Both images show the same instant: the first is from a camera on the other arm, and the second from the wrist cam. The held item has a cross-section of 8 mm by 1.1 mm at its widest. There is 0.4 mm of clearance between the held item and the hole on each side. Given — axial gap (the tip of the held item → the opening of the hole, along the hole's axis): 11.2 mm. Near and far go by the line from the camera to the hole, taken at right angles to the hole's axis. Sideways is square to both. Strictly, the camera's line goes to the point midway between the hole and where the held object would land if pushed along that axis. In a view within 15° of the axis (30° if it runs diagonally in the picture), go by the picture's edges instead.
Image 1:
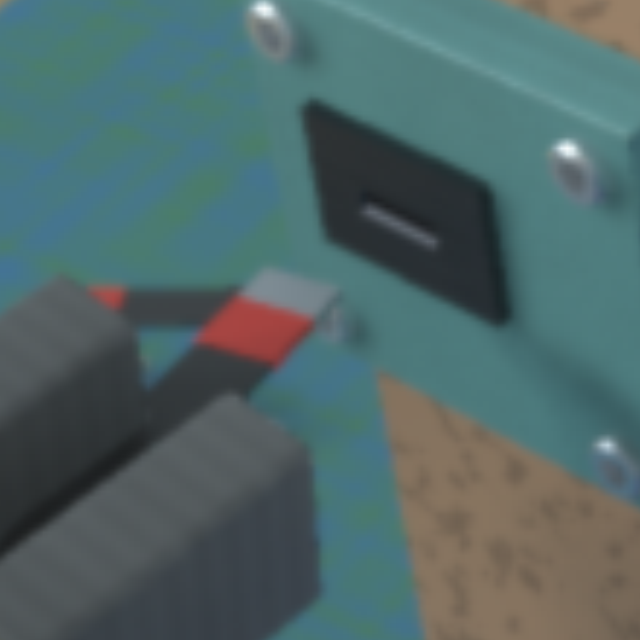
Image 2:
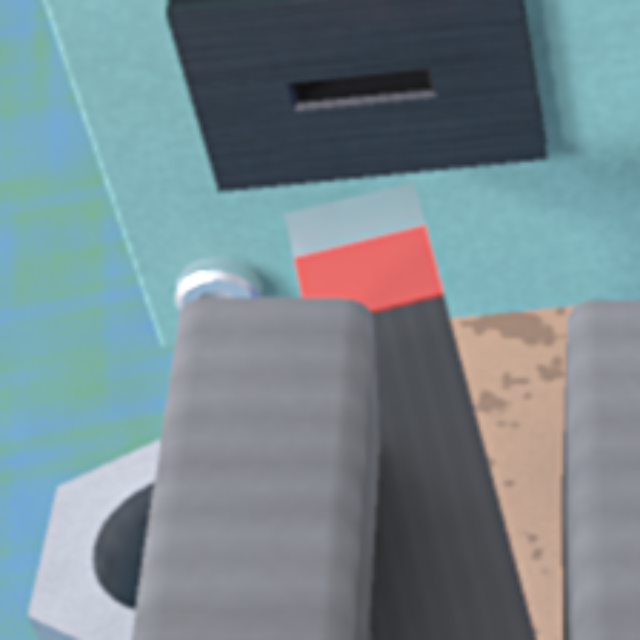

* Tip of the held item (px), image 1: (303, 283)
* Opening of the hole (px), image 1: (398, 217)
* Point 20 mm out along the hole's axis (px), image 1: (230, 342)
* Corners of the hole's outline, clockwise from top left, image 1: (361, 192), (431, 227), (434, 243), (364, 208)
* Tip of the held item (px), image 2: (351, 204)
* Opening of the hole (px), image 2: (362, 89)
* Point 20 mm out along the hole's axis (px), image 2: (348, 309)
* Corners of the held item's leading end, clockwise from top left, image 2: (284, 214), (413, 182), (416, 195), (288, 226)
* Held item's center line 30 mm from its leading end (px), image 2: (439, 576)
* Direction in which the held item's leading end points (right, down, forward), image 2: [-0.24, -0.68, 0.70]
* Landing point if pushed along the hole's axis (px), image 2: (358, 86)
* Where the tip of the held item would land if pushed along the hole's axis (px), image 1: (396, 214)

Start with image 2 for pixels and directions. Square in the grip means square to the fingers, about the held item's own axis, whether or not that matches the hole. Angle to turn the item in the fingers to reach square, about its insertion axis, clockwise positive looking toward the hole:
+9°

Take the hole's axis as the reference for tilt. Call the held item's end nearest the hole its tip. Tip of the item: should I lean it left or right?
Right.

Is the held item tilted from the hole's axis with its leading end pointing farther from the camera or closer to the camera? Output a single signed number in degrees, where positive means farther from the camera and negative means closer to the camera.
2

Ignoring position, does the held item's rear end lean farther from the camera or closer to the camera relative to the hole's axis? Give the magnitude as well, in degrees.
Closer, 2 degrees
